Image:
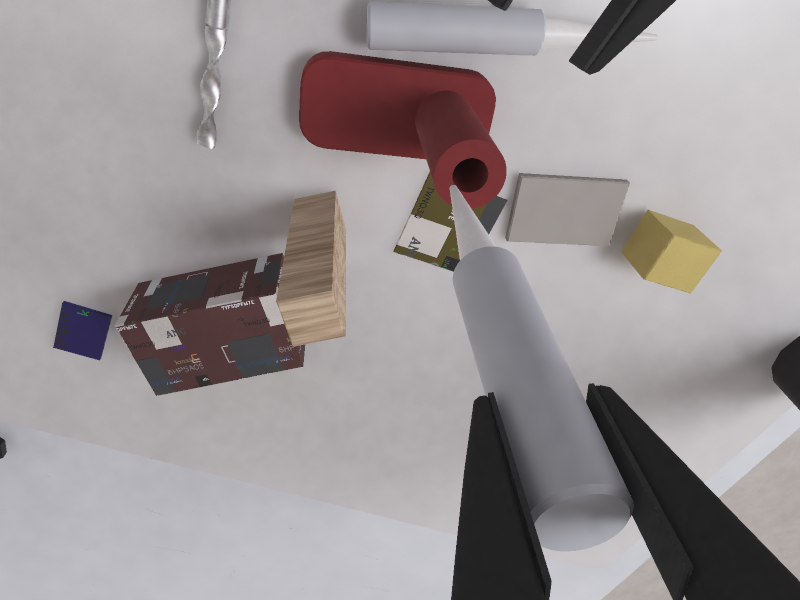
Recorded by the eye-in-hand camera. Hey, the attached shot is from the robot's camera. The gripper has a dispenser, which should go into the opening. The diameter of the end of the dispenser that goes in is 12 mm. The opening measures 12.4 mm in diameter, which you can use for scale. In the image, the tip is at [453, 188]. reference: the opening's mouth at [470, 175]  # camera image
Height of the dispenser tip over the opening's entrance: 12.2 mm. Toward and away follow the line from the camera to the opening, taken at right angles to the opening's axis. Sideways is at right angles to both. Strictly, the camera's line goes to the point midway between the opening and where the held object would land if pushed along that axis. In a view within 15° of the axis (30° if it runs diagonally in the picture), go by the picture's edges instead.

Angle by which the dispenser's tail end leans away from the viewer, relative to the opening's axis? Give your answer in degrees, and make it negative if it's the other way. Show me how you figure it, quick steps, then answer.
If it were straight, the dispenser would be seen about 25° from end-on
It's seen about 27° from end-on
Its tail end leans 27 - 25 = 2° away from the viewer, so its tip points toward the viewer
Answer: 2
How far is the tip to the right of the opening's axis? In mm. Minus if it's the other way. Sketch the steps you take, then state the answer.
Tip at [453, 188], opening at [470, 175]
Gap along the axis ≈ 12.2 mm
Pushed straight in, it lands at [447, 174]
Its miss has a component of 20.2 px to the left
Scale that way ≈ 2.98 px/mm
Offset = 20.2 / 2.98 = 6.8 mm
Answer: -6.8
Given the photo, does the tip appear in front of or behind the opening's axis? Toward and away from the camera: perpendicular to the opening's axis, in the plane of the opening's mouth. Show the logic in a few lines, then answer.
Tip at [453, 188], opening at [470, 175]
Gap along the axis ≈ 12.2 mm
Pushed straight in, it lands at [447, 174]
Its miss has a component of 11.0 px toward the viewer
Scale that way ≈ 2.71 px/mm
Offset = 11.0 / 2.71 = 4.1 mm
Answer: In front
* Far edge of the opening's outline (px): [476, 190]
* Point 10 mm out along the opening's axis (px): [475, 187]
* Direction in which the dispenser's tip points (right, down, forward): [-0.09, -0.59, 0.80]
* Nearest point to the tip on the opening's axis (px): [477, 189]
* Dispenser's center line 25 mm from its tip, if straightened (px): [466, 222]
